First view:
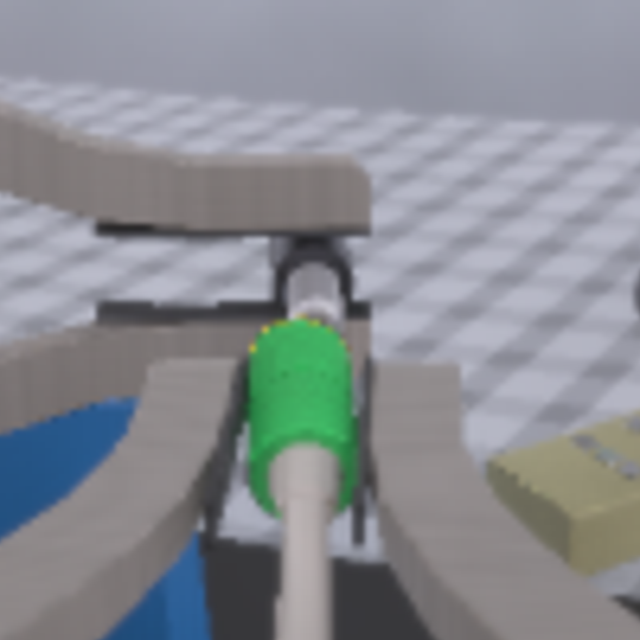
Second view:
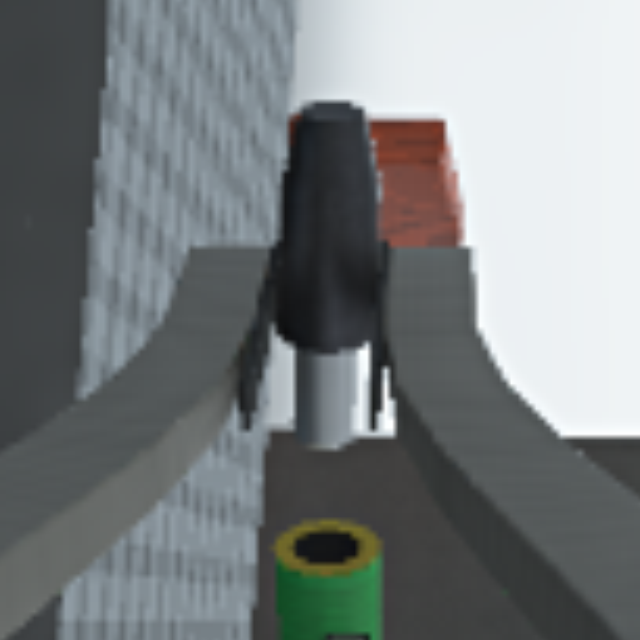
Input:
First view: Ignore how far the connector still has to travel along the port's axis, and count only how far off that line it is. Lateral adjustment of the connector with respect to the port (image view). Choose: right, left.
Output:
Left

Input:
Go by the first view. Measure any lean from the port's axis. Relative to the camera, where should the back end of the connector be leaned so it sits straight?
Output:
Away from the camera

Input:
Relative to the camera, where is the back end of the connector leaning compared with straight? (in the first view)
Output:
Toward the camera

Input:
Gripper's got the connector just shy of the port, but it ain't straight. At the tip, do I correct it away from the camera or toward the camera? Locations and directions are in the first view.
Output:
Toward
